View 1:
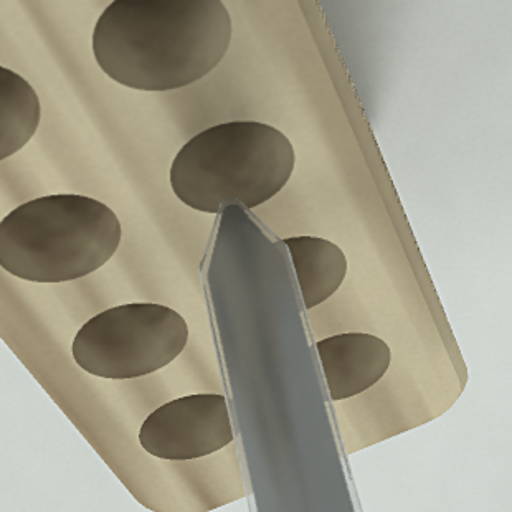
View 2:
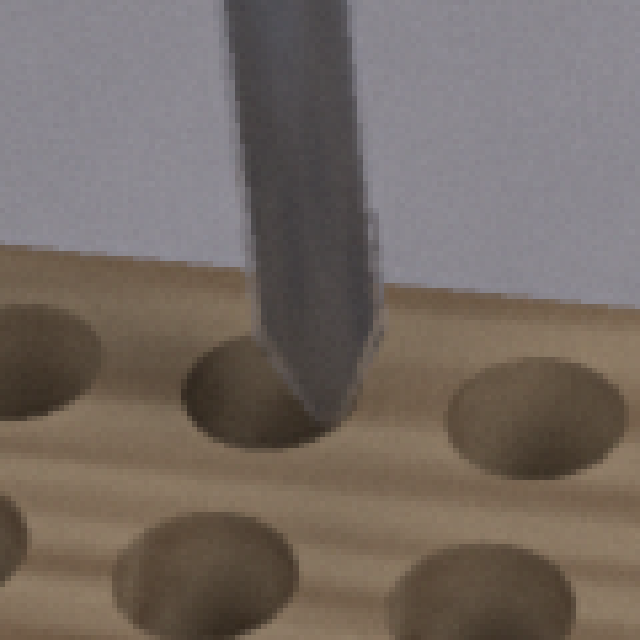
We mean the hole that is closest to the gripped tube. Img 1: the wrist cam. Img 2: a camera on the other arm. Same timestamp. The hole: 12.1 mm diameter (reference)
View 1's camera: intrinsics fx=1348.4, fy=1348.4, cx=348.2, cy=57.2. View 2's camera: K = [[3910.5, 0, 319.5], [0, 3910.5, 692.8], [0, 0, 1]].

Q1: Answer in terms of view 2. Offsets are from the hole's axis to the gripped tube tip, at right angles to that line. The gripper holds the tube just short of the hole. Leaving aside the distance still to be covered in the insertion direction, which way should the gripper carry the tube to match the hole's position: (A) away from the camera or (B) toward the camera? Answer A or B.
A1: A
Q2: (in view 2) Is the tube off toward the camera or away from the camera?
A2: toward the camera
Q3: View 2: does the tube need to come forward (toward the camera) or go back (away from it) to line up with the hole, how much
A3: back, 3 mm
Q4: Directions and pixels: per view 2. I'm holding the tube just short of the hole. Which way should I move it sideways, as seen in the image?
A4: Left.
